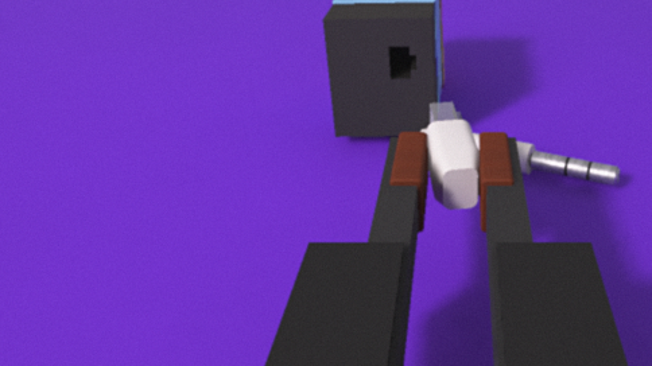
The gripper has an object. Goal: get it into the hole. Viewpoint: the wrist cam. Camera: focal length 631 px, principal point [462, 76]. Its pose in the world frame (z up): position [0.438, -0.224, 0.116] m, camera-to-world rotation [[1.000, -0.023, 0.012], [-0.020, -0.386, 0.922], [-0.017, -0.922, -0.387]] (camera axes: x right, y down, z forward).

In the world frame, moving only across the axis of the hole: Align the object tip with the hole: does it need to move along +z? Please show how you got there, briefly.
Move right ≈ -16.1 mm, along [0.98, -0.02, -0.19]
Move to the far side ≈ 1.0 mm, along [-0.19, 0.00, -0.98]
z: -16.1 × -0.19 + 1.0 × -0.98 = 2.1 mm
=> yes
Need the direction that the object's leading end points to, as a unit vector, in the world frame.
[-0.14, 0.99, 0.03]
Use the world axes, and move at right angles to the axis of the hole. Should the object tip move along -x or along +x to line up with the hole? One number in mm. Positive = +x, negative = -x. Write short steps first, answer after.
Move right ≈ -16.1 mm, along [0.98, -0.02, -0.19]
Move to the far side ≈ 1.0 mm, along [-0.19, 0.00, -0.98]
x: -16.1 × 0.98 + 1.0 × -0.19 = -16.0 mm
=> -16.0
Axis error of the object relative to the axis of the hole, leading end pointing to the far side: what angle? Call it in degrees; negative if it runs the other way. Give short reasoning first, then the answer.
Leading end at [441, 119]
30 mm back along its center line: [456, 175]
If it were straight, that would be at [437, 173]
The difference has a component of 0.3 px to the far side
At about 3.42 px/mm, that's 0.3 / 3.42 = 0.1 mm
Its back end leans asin(0.1 / 30) = 0° that way
=> 0
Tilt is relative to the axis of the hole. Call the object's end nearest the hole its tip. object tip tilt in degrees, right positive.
-9
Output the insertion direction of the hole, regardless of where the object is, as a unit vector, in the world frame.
[0.02, 1.00, 0.00]
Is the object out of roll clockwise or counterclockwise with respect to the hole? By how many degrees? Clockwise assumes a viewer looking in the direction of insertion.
1 degree clockwise
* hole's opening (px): [399, 62]
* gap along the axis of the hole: 41.7 mm
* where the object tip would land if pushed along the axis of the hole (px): [444, 67]
